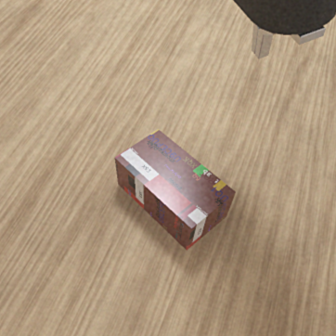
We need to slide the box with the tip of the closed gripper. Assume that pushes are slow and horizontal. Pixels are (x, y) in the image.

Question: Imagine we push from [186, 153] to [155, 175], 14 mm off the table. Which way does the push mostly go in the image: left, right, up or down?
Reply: left

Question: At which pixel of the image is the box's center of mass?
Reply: [172, 187]

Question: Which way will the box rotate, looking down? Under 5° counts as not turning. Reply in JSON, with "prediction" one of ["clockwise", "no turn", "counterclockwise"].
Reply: {"prediction": "counterclockwise"}
